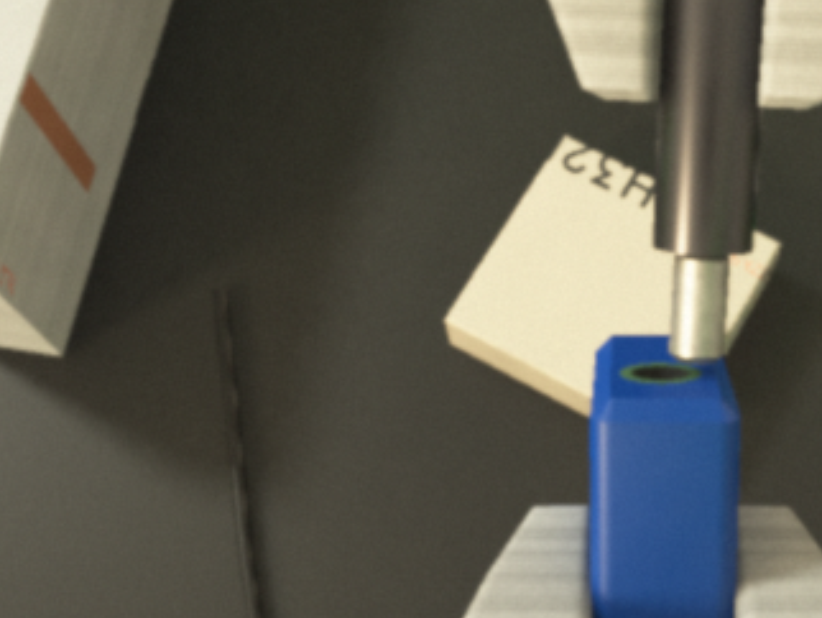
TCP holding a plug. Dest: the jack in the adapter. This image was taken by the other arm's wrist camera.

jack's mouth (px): (660, 373)
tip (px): (696, 360)
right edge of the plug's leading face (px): (715, 361)
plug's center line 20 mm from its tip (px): (707, 153)
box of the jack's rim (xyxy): [630, 366, 691, 380]
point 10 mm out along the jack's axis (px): (661, 273)
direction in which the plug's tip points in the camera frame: [-0.04, 0.96, 0.26]
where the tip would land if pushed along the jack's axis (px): (696, 374)
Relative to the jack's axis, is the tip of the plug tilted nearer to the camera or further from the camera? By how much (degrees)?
nearer, 2°
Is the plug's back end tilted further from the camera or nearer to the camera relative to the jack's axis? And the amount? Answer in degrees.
further, 2°
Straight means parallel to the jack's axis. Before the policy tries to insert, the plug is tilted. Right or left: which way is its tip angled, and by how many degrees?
Left, 2 degrees
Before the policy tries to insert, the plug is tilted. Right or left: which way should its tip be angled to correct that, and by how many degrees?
Right, 2 degrees
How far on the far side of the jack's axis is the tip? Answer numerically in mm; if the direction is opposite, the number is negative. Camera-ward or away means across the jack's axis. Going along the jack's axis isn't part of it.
-0.2
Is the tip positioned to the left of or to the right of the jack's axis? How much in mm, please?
right, 3.5 mm
